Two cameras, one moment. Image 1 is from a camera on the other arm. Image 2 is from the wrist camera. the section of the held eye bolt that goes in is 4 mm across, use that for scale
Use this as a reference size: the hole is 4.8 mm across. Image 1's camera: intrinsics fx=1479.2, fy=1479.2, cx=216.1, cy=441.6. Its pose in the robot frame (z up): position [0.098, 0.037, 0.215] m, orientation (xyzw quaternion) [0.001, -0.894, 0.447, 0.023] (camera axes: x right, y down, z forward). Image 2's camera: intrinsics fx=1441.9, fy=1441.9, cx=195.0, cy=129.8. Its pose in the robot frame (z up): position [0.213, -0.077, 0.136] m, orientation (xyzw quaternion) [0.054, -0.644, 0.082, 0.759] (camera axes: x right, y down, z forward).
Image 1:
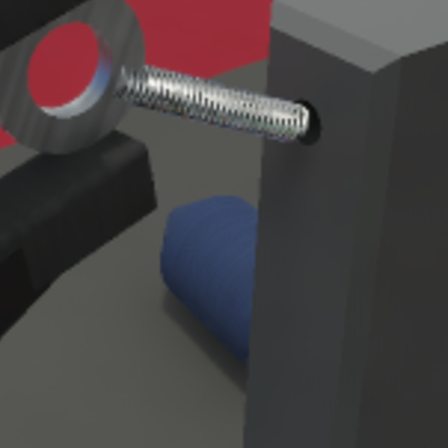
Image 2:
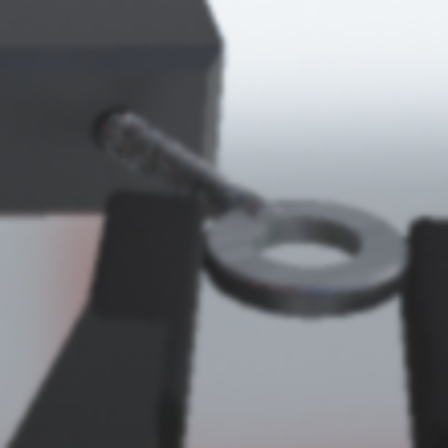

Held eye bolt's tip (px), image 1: (296, 123)
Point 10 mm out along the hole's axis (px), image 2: (129, 186)
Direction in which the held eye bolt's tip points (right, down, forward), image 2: [-0.54, -0.32, 0.78]
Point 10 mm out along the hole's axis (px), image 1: (231, 148)
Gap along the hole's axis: 0.9 mm
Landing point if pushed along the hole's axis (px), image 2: (116, 127)
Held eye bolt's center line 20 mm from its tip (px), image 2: (240, 212)

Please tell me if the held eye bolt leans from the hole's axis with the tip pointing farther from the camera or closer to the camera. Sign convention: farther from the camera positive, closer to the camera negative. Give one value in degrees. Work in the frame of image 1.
7

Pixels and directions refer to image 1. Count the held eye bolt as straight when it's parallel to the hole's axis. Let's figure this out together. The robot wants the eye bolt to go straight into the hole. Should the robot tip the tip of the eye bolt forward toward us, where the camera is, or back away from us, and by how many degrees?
Forward toward us, 7 degrees.
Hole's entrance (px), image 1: (304, 122)
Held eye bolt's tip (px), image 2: (117, 132)
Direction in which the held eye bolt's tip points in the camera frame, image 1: [0.75, 0.04, 0.66]
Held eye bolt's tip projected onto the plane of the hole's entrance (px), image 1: (302, 121)
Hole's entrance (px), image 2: (116, 131)

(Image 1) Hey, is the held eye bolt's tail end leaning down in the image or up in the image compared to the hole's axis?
Up

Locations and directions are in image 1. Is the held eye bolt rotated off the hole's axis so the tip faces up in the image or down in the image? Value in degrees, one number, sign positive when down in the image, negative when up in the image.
23

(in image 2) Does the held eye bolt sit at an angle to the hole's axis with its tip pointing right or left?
Left

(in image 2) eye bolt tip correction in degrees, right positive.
24
